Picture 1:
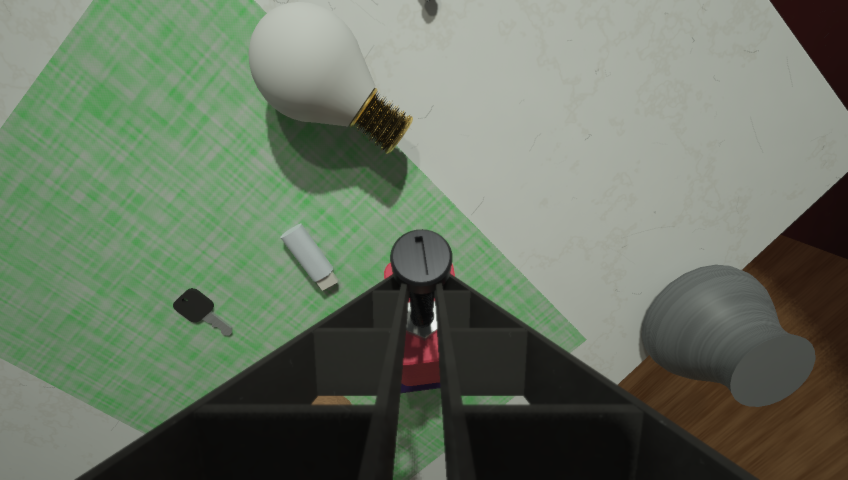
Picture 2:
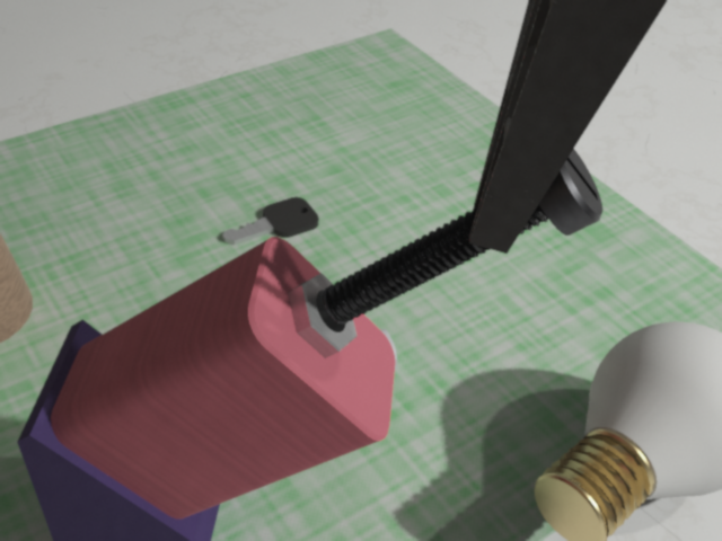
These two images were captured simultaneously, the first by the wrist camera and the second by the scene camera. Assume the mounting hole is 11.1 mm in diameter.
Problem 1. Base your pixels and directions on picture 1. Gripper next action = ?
Move the gripped bolt 0.7 mm away from the camera. Then guide it straight in.
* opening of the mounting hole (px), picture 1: [422, 315]
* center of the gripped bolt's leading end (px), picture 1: [422, 316]
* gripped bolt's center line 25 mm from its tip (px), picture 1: [421, 298]
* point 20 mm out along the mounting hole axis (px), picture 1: [422, 301]
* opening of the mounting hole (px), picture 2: [331, 310]
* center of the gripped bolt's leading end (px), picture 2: [334, 306]
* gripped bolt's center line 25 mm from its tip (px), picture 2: [420, 261]
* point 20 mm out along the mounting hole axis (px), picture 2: [398, 277]
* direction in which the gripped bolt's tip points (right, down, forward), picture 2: [-0.78, 0.42, 0.47]
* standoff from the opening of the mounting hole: 1.7 mm
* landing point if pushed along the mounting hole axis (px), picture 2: [329, 308]
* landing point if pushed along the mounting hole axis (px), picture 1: [422, 317]

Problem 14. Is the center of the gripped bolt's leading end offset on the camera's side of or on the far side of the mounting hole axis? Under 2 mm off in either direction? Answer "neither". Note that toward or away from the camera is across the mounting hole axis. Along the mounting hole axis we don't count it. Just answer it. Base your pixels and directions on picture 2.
neither
